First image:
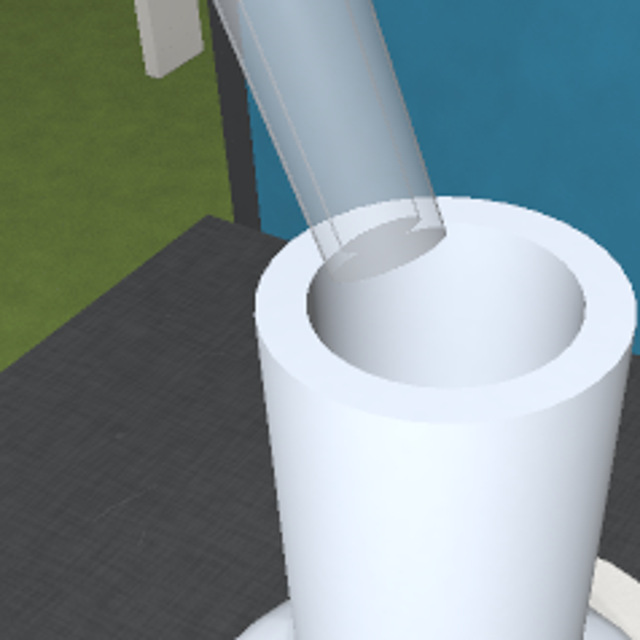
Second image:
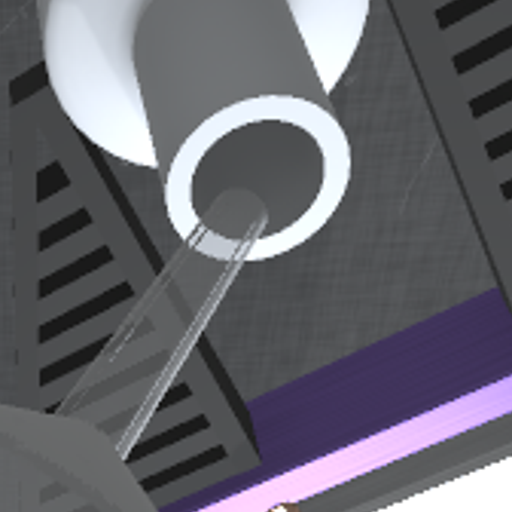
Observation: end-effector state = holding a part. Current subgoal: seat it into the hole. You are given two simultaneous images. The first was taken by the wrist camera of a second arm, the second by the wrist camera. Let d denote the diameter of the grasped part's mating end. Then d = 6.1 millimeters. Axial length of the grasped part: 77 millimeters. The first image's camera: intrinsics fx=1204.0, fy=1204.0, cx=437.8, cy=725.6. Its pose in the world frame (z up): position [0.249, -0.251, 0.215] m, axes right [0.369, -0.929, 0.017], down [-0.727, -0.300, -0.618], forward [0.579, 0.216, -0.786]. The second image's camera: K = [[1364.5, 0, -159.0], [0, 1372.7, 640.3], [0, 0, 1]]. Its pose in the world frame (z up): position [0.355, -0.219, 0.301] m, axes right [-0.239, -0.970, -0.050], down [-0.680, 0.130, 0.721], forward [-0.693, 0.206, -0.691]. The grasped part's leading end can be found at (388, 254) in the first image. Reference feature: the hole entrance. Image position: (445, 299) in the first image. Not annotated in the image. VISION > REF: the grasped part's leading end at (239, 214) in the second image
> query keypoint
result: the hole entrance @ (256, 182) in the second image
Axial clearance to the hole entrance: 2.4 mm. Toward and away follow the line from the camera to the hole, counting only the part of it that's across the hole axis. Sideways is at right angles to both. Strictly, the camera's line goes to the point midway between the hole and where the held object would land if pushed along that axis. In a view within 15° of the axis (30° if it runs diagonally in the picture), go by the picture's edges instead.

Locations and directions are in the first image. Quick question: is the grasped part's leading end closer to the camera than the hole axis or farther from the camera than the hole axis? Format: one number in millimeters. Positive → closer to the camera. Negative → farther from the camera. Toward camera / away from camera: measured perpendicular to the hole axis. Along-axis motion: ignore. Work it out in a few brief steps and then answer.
The first image: tip at (388, 254), hole at (445, 299)
The second image: tip at (239, 214), hole at (256, 182)
Let g be the gap along the axis, d the offset away from the first image's camera, and s the offset to the right in the first image
s ≈ -2.3 mm
In the first image it looks 1.6 mm out along the axis: 0.83 g + 0.56 d + 0.01 s = 1.6
In the second image it looks 2.0 mm out along the axis: 0.53 g - 0.84 d - 0.12 s = 2.0
Solving: g = 2.3 mm, d = -0.6 mm
So: 0.6
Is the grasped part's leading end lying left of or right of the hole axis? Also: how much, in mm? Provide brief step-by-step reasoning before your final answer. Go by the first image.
Tip at (388, 254), hole at (445, 299)
Gap along the axis ≈ 2.4 mm
Pushed straight in, it lands at (389, 307)
Its miss has a component of 56.6 px left
Scale that way ≈ 24.3 px/mm
Offset = 56.6 / 24.3 = 2.3 mm
So: 2.3 mm left
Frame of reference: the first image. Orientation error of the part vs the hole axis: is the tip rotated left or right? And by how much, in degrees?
21 degrees right
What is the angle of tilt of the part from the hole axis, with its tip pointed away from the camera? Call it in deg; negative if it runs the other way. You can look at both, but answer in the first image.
-17
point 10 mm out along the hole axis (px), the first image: (451, 45)
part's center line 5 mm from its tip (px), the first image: (339, 123)
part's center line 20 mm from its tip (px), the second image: (162, 328)
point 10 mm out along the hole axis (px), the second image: (277, 244)
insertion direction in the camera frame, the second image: [0.04, -0.74, 0.67]
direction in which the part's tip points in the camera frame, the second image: [0.48, -0.64, 0.60]
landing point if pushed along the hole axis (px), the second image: (234, 200)
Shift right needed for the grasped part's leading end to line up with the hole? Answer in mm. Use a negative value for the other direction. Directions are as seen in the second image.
2.2
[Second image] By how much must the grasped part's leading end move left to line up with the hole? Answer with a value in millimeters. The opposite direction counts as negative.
-2.2
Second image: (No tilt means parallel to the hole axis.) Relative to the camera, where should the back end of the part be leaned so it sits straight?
Away from the camera
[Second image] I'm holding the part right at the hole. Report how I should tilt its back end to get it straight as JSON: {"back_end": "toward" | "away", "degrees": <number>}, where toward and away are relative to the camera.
{"back_end": "away", "degrees": 14}
